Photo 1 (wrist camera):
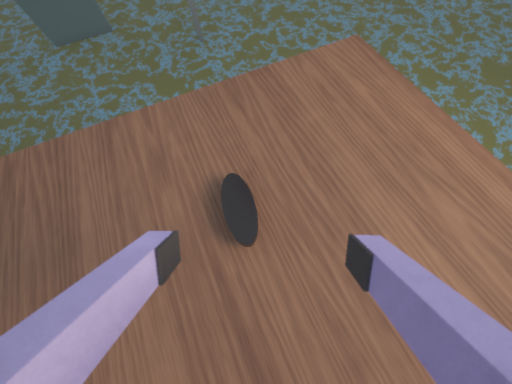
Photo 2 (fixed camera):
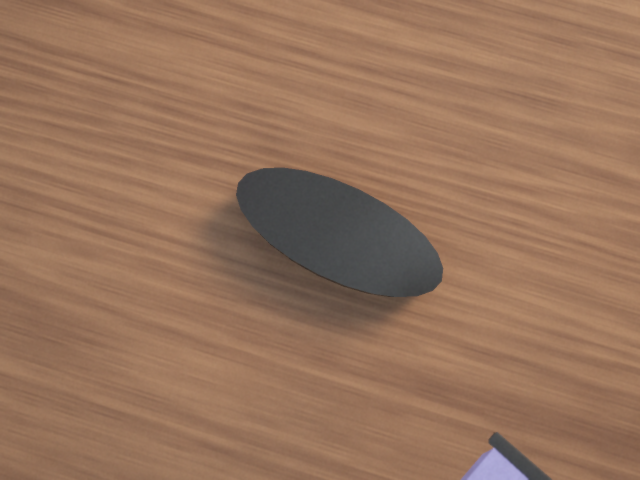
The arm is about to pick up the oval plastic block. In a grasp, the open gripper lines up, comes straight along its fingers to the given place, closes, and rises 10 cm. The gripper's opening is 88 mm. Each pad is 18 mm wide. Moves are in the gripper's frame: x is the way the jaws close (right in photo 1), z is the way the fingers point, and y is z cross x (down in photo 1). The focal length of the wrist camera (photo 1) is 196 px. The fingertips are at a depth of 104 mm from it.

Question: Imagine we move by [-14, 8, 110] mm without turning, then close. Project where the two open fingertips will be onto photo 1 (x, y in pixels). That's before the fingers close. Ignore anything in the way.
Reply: [209, 204] and [289, 205]

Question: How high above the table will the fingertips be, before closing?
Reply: 12 mm

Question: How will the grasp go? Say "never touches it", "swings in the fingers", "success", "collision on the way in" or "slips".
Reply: success
